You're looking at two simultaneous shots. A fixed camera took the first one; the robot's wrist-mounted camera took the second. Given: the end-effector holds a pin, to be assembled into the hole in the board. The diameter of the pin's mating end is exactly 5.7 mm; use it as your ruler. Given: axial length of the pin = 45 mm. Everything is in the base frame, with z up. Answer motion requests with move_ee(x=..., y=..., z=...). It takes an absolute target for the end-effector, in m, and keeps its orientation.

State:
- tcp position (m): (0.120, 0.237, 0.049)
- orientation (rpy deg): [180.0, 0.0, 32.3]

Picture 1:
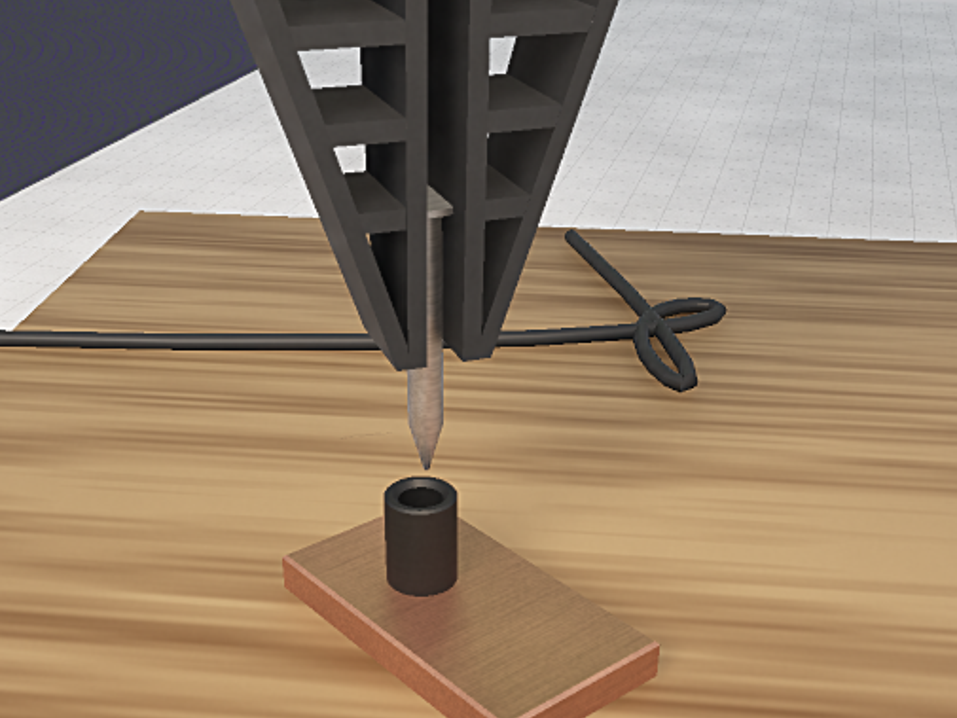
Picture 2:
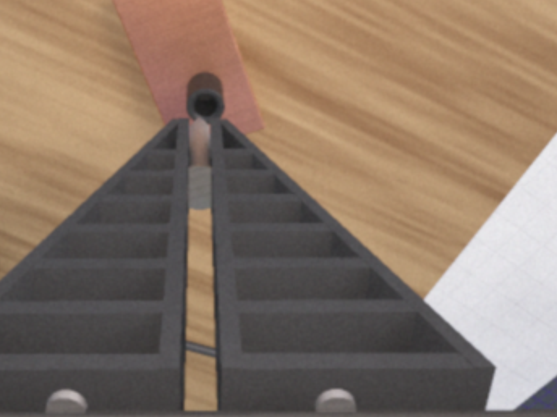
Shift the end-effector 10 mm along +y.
move_ee(x=0.120, y=0.247, z=0.049)
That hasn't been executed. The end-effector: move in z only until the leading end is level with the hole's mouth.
move_ee(x=0.120, y=0.237, z=0.046)
